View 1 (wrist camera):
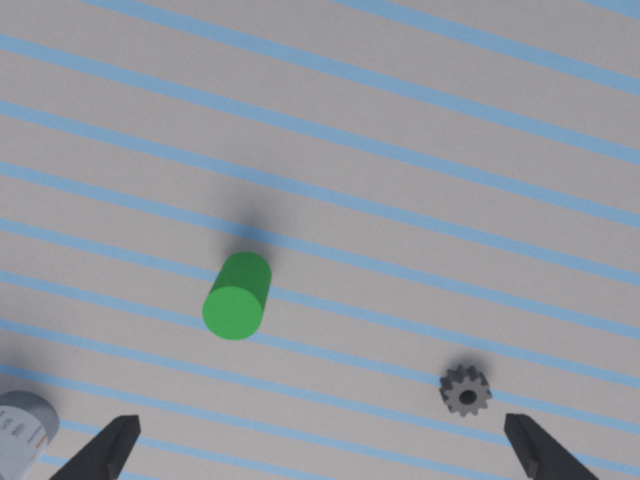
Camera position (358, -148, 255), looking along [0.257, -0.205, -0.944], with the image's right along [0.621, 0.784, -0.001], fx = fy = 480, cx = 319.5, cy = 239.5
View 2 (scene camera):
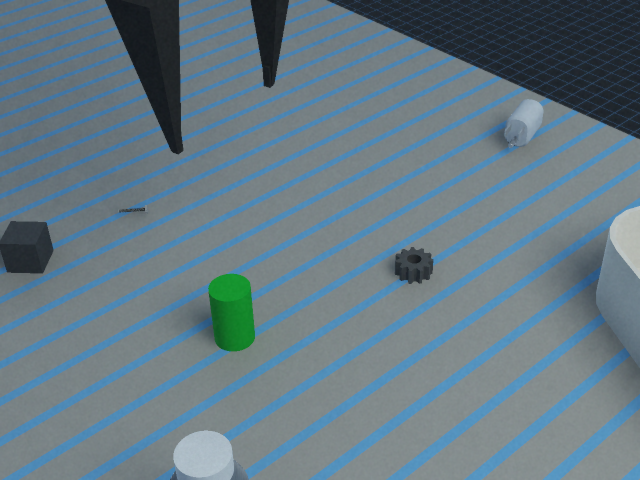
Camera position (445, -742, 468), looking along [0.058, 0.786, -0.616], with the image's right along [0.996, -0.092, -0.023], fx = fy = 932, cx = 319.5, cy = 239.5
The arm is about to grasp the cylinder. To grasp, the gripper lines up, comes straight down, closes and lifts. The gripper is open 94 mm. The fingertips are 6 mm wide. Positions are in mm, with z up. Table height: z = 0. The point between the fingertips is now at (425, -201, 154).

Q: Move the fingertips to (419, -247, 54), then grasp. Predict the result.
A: The fingers miss it, and close on air.

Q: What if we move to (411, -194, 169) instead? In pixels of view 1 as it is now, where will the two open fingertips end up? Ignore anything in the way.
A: (87, 415) and (520, 413)

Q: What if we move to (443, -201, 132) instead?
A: (205, 411) and (508, 410)

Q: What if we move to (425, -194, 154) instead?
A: (160, 407) and (528, 406)

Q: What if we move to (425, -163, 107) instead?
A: (268, 270) and (550, 268)
